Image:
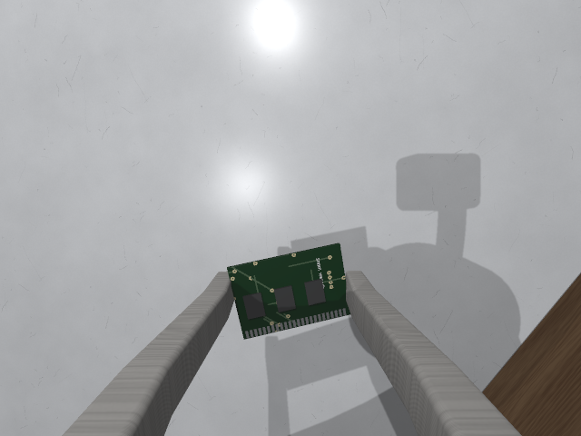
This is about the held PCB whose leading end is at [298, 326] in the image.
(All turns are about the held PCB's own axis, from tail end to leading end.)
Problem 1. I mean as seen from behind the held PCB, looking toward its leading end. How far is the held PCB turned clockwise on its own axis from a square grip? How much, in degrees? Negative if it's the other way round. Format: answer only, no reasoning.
-7

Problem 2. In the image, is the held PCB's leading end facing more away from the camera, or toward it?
away

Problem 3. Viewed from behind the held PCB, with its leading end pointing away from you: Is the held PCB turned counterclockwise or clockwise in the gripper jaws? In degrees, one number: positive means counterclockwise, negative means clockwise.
+7
